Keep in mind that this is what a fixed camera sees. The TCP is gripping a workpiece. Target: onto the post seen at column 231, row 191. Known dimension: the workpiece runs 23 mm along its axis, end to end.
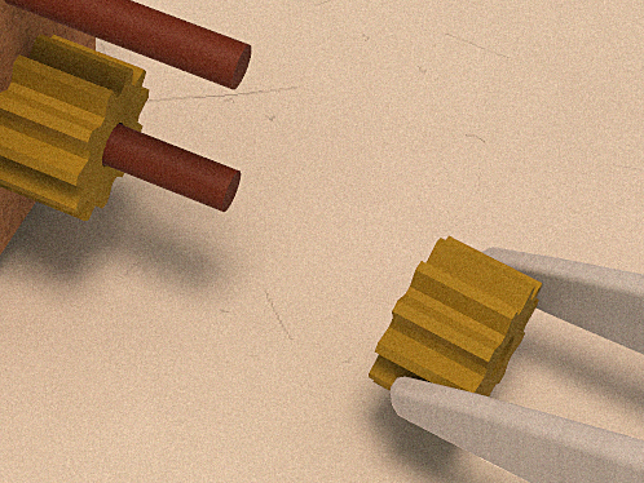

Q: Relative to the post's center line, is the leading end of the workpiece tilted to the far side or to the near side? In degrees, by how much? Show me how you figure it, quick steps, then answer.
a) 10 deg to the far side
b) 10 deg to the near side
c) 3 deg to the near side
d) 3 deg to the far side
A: If it were straight, the workpiece would be seen about 83° from end-on
It's seen about 80° from end-on
Its back end leans 83 - 80 = 3° to the near side, so its leading end points to the far side
So: d

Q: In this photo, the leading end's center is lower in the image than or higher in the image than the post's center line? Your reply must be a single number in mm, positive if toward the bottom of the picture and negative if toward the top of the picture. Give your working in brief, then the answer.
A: Leading end at [409, 308], post at [231, 191]
Gap along the axis ≈ 44.1 mm
Pushed straight on, it lands at [227, 235]
Its miss has a component of 42.5 px toward the bottom of the picture
Scale that way ≈ 4.5 px/mm
Offset = 42.5 / 4.5 = 9.4 mm
So: 9.4

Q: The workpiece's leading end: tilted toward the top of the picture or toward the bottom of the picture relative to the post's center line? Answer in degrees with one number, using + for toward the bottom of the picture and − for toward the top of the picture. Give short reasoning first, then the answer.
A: Leading end at [409, 308]
20 mm back along its center line: [490, 351]
If it were straight, that would be at [495, 342]
The difference has a component of 9.3 px toward the bottom of the picture
At about 4.6 px/mm, that's 9.3 / 4.6 = 2.0 mm
Its back end leans asin(2.0 / 20) = 6° that way, so its leading end points toward the top of the picture
So: -6

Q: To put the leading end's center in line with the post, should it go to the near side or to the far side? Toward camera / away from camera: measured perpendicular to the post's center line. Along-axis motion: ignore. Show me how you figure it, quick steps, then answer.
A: Leading end at [409, 308], post at [231, 191]
Gap along the axis ≈ 44.1 mm
Pushed straight on, it lands at [227, 235]
Its miss has a component of 12.9 px to the far side
Scale that way ≈ 0.98 px/mm
Offset = 12.9 / 0.98 = 13.2 mm
So: Near side

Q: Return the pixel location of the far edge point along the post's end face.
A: [236, 193]

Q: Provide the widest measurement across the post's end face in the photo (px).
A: 44

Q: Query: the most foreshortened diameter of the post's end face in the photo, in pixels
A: 10

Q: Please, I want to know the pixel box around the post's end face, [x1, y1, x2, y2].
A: [222, 170, 240, 212]

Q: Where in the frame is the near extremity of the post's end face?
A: [227, 189]

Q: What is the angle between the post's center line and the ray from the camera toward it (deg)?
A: 77

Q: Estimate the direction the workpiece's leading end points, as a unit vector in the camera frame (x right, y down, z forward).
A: [-0.85, -0.44, 0.29]
